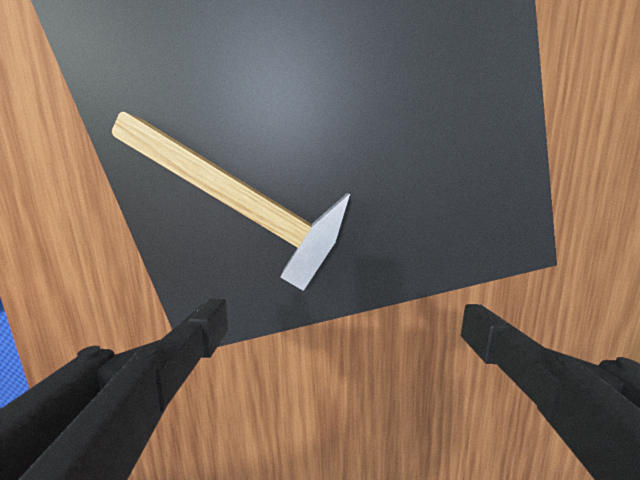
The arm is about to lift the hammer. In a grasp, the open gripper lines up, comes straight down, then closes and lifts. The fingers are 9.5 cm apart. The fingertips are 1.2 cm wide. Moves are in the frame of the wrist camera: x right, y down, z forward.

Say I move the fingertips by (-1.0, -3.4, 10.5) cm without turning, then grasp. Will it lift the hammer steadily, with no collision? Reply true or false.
true

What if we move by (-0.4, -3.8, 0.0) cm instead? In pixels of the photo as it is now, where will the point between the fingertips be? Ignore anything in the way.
(335, 223)

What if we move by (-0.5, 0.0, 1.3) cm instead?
(331, 309)

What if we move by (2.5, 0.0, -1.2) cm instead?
(416, 328)

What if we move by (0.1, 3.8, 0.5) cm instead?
(346, 404)
